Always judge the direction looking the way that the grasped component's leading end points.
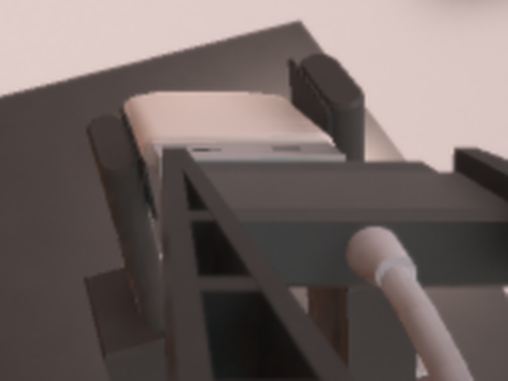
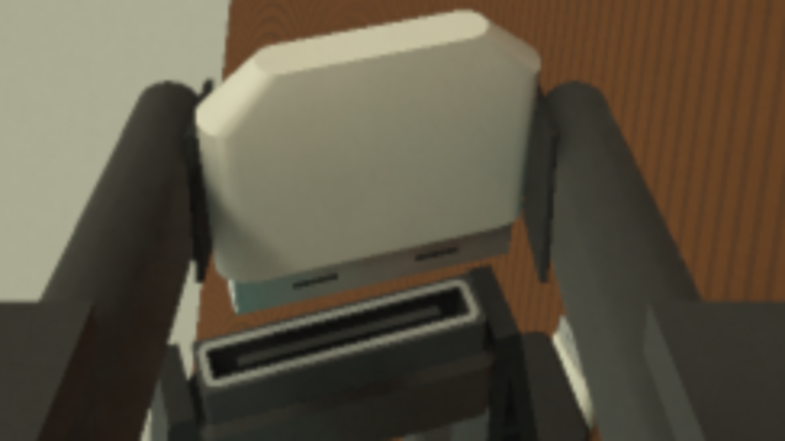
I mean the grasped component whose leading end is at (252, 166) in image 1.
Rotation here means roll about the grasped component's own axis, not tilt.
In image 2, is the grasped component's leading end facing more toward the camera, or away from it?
Away
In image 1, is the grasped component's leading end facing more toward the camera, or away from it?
Toward
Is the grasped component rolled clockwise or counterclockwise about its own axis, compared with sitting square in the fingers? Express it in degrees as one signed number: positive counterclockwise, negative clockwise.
+16.7
